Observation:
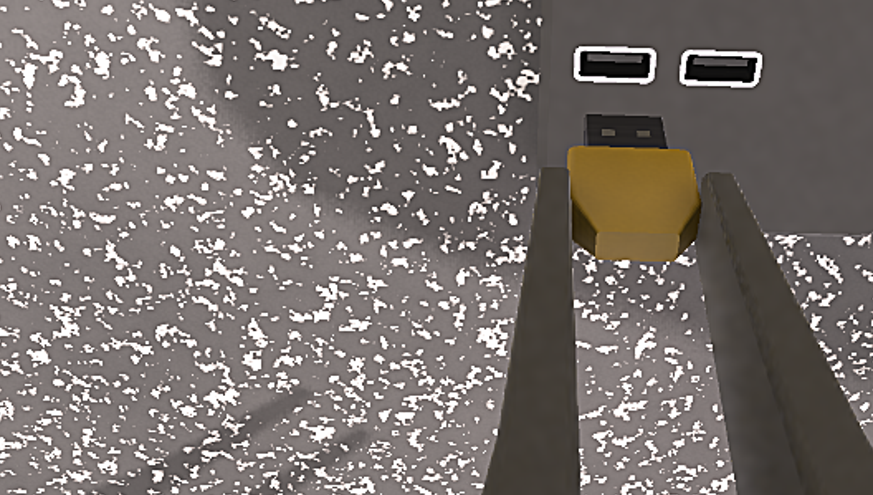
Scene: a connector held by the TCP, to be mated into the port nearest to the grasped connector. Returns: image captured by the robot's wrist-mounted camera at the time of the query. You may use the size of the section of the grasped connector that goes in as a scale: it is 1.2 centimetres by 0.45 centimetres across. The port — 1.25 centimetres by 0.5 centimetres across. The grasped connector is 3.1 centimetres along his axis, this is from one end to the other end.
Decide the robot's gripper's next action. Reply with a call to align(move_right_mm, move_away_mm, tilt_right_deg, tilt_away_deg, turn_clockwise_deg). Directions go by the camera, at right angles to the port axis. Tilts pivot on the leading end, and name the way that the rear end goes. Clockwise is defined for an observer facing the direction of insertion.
align(0.0, 0.0, 0, 0, 0)
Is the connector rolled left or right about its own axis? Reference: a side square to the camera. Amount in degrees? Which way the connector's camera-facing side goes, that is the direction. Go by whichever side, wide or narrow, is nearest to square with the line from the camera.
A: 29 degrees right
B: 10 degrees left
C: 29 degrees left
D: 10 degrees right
D
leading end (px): (622, 127)
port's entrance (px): (614, 64)
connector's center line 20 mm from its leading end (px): (631, 199)
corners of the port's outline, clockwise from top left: (580, 50), (651, 53), (648, 78), (578, 76)
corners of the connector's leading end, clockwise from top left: (585, 113), (662, 115), (659, 140), (583, 138)
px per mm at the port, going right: 5.7
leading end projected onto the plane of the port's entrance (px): (614, 64)
